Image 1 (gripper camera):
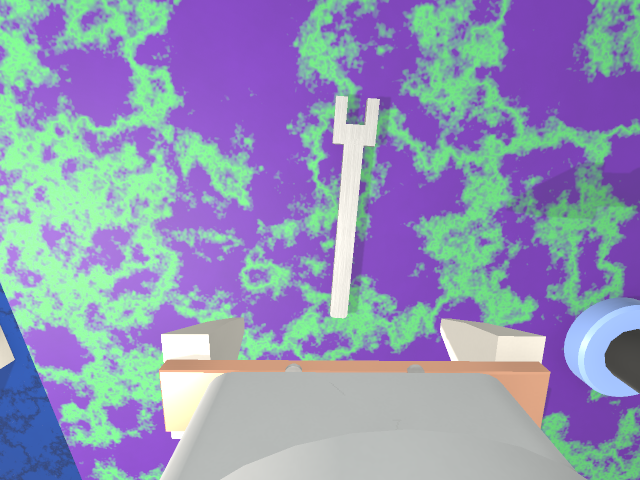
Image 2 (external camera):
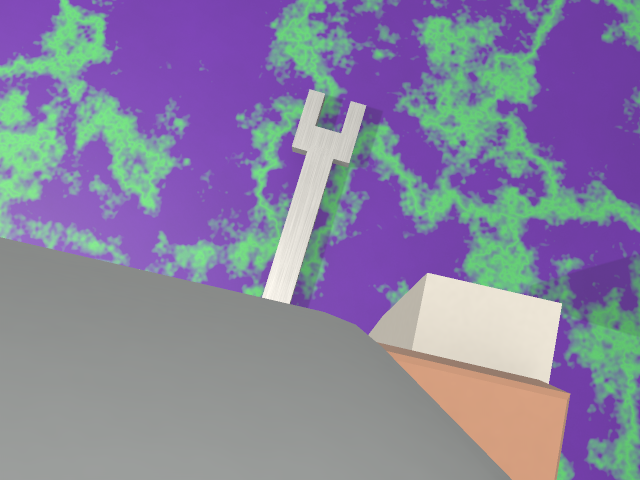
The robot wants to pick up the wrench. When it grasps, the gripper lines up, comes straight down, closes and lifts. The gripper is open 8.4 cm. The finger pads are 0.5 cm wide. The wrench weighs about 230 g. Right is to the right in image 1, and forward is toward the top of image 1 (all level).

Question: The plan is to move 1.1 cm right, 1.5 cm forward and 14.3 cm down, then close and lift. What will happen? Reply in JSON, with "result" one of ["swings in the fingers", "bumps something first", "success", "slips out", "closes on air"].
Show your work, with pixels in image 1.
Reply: Open fingertips: (294, 229) and (393, 229)
Their height above the table: 0.6 cm
Way in: clear.
The fingers overlap it by 0.3 cm from their tips.
Width at the pads: 1.5 cm
Once gripped, the pads press on it head-on.
Weight: about 230 g
Center of mass: (348, 204), 2.1 cm horizontally from the middle of where it's gripped
The pads can hold that.
Answer: {"result": "success"}

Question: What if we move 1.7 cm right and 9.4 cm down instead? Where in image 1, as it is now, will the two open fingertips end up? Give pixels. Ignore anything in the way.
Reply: (298, 262) and (417, 263)

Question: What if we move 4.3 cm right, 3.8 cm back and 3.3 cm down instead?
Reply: (338, 359) and (491, 360)

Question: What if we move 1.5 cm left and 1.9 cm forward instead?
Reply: (205, 280) and (407, 281)

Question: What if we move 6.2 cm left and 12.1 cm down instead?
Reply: (200, 253) and (307, 253)

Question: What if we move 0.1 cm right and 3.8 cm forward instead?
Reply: (241, 236) and (449, 237)

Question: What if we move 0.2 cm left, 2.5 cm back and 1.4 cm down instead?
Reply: (249, 357) and (422, 358)

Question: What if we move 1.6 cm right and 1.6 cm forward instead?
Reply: (281, 288) and (482, 289)
